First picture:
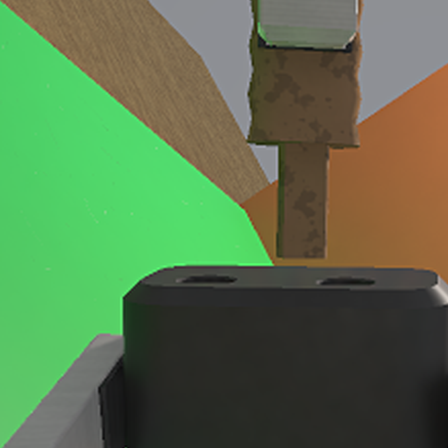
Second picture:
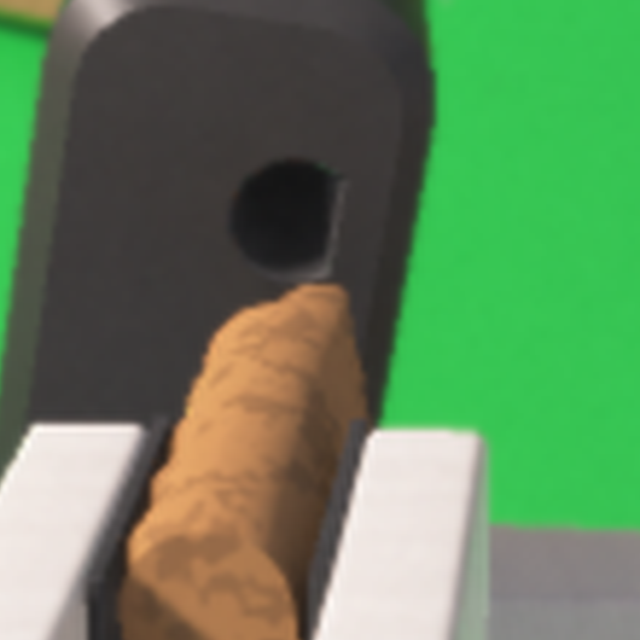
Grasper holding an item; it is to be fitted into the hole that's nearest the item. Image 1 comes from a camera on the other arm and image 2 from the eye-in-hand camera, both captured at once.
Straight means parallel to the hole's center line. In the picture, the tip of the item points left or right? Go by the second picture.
right
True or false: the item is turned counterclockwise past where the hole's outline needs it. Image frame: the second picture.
True
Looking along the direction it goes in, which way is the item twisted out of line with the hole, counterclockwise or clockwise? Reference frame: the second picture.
It's twisted 17° counterclockwise out of line.
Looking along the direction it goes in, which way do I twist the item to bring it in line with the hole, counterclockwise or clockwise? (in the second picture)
Twist it 17° clockwise.
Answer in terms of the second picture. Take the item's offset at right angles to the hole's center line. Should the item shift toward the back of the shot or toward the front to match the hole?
Toward the front
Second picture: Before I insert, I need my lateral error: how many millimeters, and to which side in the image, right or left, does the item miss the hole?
1.6 mm, right
